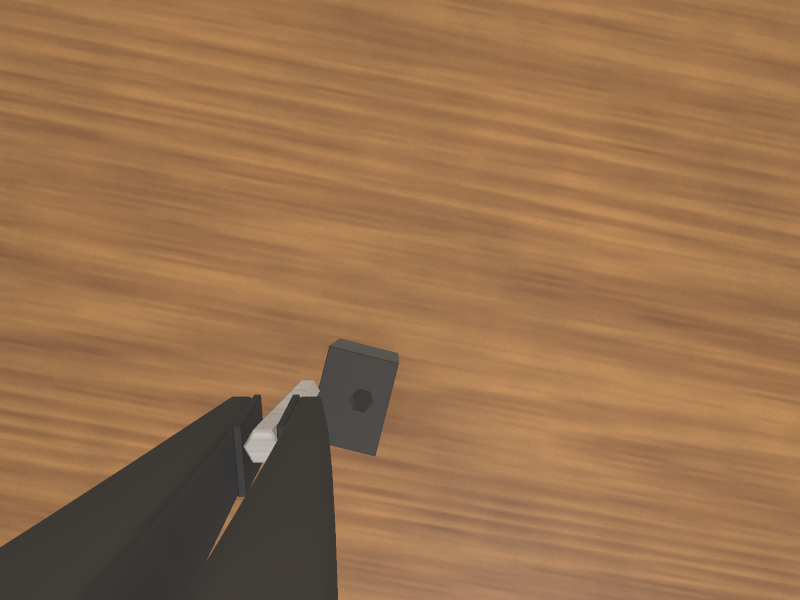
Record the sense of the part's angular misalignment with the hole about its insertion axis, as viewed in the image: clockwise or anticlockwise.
anticlockwise

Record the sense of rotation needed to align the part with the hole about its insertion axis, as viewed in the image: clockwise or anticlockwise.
clockwise

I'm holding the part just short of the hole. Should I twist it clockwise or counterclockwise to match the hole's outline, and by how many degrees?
Clockwise, 14 degrees.

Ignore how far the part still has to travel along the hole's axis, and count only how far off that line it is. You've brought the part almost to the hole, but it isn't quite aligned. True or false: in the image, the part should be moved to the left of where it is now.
False

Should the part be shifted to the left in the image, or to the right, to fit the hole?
It should be shifted to the right.

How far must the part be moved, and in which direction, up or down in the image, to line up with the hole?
5 mm down
